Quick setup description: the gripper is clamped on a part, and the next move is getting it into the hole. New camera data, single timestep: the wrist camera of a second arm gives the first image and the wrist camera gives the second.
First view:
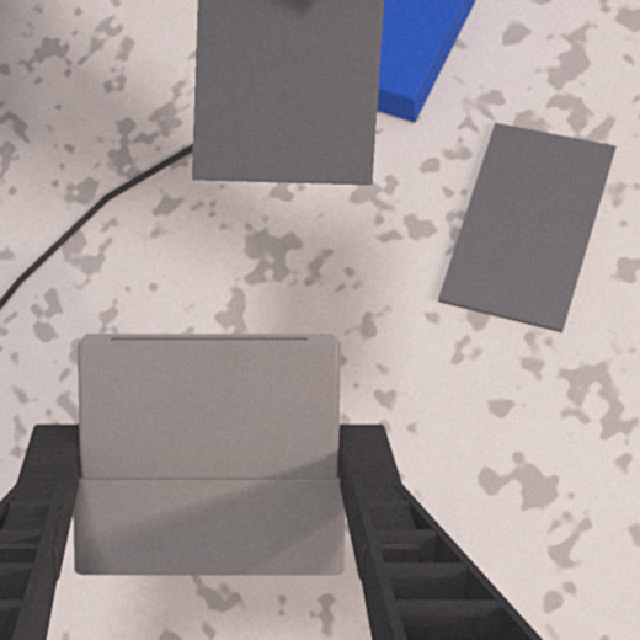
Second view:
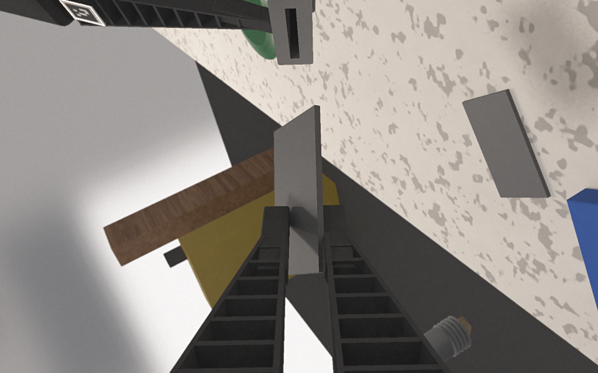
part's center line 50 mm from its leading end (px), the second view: [297, 250]
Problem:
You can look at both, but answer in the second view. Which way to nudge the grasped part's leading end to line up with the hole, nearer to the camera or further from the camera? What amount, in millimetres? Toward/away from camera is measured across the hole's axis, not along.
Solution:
nearer, 13 mm
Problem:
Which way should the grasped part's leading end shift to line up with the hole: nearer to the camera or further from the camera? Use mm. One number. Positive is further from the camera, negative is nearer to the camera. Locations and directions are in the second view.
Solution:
-13
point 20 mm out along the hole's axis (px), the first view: [209, 229]
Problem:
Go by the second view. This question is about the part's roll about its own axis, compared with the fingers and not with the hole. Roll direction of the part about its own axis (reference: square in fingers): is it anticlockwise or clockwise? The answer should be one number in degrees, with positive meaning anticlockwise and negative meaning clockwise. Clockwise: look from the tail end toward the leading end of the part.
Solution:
-28
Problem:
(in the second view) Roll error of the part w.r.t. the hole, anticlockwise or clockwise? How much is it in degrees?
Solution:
clockwise, 29°
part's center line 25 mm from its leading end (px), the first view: [285, 38]
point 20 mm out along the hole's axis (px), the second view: [293, 85]
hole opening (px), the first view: [209, 338]
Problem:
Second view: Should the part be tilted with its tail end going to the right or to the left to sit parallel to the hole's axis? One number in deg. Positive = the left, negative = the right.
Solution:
0
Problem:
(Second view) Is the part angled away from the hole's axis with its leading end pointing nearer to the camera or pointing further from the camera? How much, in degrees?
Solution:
nearer, 2°
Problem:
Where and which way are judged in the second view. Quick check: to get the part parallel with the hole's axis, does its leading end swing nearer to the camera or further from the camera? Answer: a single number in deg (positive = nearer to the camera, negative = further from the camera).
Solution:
-2
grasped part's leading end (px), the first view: [278, 182]
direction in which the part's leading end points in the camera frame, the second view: [-0.02, -0.98, 0.19]
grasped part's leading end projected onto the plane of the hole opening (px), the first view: [276, 338]
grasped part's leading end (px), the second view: [295, 119]
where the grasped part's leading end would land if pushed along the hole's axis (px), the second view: [294, 51]
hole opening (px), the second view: [292, 35]
